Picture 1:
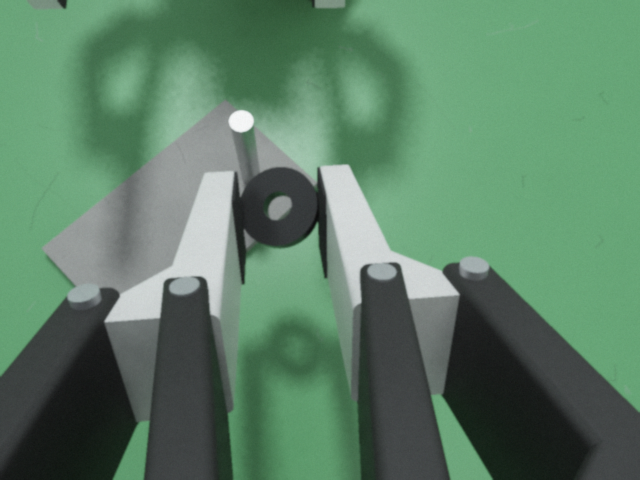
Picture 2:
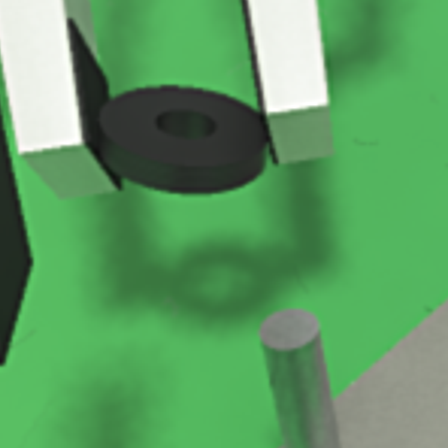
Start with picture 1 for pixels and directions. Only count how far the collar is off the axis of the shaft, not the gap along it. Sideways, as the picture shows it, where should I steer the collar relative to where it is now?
Further left

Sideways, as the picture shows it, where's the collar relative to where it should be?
Too far right

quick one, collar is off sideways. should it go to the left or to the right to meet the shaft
to the left

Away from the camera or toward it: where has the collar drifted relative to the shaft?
Toward it

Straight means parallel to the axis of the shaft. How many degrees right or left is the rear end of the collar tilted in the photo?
16° left.

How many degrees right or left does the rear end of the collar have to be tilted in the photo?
16° right.

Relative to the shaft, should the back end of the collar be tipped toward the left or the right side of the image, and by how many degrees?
Toward the right side, 16 degrees

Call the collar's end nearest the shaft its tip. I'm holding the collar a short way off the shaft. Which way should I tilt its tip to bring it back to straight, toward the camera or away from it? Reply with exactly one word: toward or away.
toward

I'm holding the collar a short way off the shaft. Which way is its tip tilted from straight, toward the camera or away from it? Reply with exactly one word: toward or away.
away
